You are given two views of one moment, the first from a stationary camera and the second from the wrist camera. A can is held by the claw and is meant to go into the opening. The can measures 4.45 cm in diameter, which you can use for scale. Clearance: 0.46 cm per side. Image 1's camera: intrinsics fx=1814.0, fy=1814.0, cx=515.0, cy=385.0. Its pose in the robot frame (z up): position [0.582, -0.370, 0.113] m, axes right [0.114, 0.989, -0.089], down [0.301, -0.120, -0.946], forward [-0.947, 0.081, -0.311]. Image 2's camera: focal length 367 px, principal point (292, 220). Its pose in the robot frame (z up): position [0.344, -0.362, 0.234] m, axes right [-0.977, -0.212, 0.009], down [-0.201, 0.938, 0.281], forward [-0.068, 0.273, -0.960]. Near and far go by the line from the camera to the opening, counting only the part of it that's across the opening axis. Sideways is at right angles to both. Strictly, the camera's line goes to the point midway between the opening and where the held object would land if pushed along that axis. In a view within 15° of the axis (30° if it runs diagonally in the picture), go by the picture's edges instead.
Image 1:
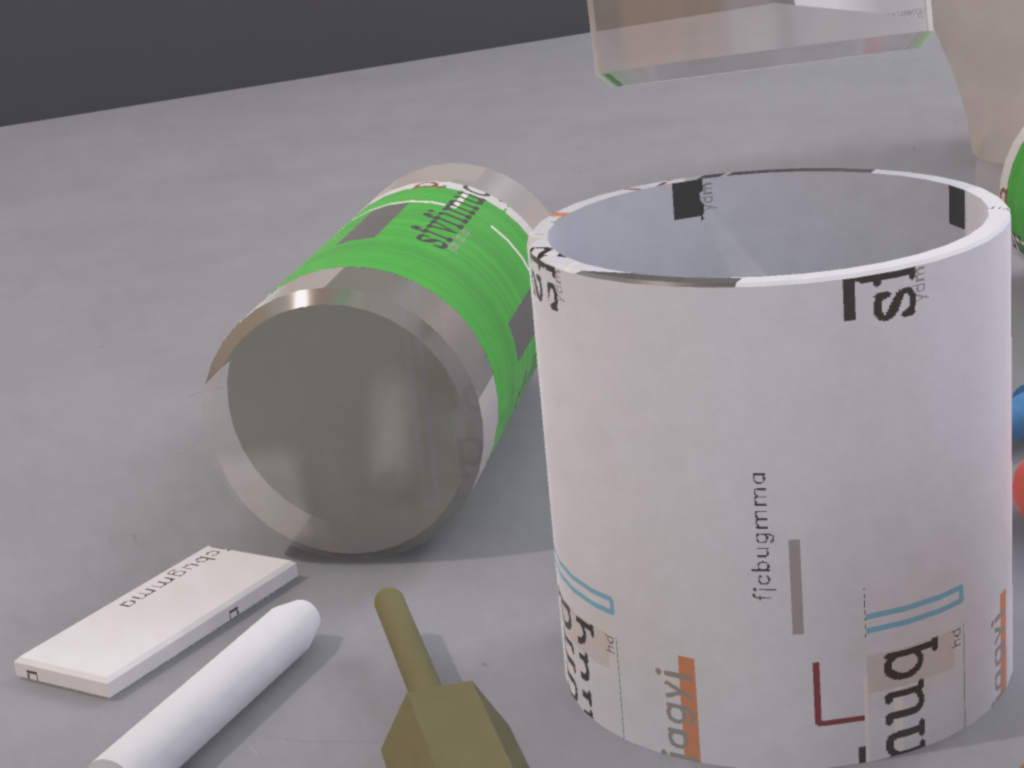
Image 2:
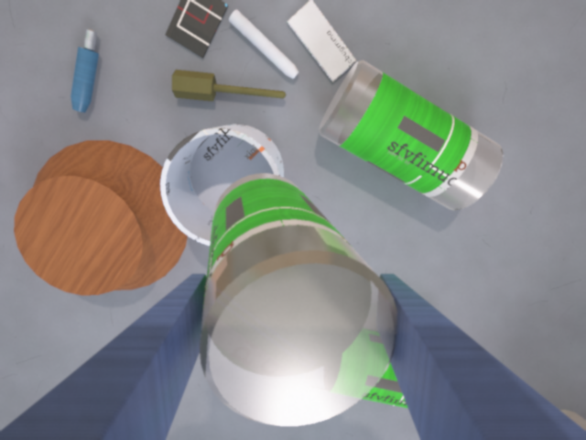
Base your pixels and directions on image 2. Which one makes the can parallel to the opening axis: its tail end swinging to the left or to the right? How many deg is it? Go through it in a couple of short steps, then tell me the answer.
Leading end at (262, 221)
50 mm back along its center line: (278, 267)
If it were straight, that would be at (251, 265)
The difference has a component of 23.8 px to the right
At about 3.07 px/mm, that's 23.8 / 3.07 = 7.8 mm
Its tail end leans asin(7.8 / 50) = 9° that way, so its leading end points to the left
Final answer: Left, 9°
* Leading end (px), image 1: (763, 68)
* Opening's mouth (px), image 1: (764, 218)
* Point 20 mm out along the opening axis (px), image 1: (756, 55)
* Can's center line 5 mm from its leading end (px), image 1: (759, 30)
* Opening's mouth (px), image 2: (221, 190)
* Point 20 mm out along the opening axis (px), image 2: (213, 200)
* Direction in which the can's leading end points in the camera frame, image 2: [-0.18, -0.29, 0.94]
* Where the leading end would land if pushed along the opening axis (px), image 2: (264, 212)
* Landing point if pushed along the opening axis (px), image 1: (768, 177)
